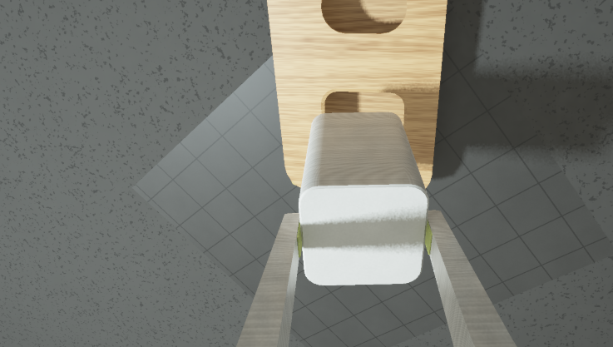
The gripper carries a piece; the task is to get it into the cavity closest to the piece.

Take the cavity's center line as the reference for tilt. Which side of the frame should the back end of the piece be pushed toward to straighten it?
Left
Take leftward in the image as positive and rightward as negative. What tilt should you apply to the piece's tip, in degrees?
-10°
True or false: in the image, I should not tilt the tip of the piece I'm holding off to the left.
True
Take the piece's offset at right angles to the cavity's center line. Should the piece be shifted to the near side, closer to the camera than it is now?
No
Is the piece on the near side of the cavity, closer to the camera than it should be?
Yes
